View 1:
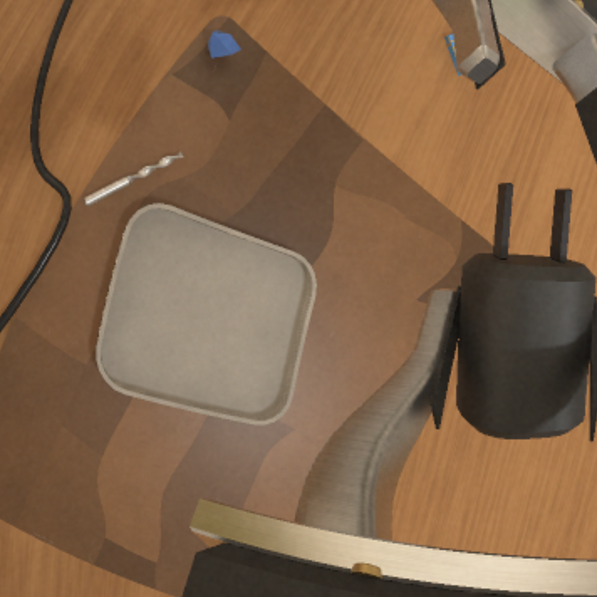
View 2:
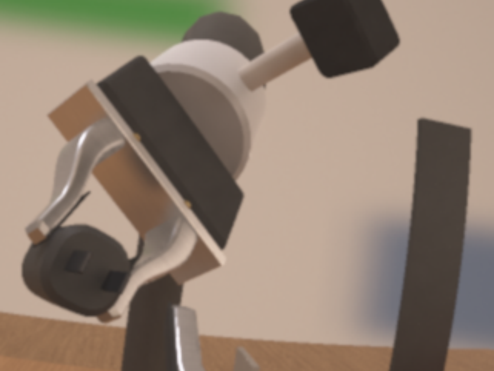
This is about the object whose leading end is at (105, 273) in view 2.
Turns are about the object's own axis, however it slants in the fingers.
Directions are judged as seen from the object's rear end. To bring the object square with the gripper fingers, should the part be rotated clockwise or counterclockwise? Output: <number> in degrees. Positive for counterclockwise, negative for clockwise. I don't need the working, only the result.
21.5
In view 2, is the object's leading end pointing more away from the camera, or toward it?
Toward
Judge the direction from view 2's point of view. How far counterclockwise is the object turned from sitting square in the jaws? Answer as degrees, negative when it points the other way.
21.5
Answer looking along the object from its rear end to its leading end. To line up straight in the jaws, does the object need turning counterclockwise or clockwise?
Counterclockwise
